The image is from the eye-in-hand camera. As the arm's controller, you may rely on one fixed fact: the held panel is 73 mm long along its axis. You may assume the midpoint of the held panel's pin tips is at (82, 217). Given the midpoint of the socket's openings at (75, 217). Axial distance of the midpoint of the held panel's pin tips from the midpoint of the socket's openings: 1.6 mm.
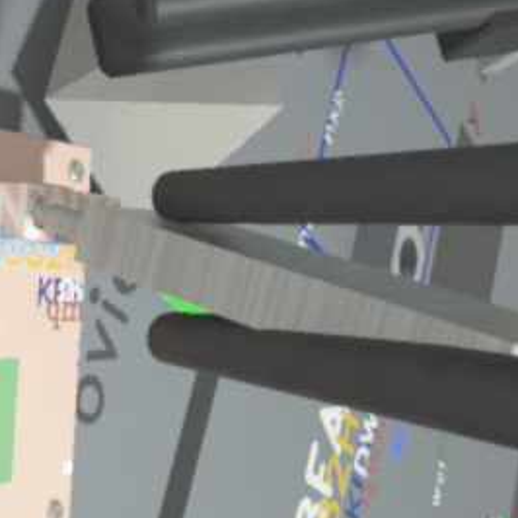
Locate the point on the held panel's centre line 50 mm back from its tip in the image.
(364, 311)
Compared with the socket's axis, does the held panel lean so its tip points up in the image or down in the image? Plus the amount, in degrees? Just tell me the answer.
Up, 14°
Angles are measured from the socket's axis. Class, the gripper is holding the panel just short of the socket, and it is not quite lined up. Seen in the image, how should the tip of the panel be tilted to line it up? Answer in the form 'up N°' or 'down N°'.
down 14°
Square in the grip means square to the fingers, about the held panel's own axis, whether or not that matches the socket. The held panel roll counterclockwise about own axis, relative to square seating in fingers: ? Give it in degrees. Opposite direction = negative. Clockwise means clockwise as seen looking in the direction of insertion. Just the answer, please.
0
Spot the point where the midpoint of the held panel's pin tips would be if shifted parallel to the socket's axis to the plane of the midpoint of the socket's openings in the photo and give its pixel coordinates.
(74, 217)
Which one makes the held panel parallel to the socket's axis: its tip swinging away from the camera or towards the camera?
Towards
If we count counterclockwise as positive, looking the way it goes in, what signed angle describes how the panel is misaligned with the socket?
3°
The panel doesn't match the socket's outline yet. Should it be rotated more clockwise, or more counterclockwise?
It should be rotated more clockwise.
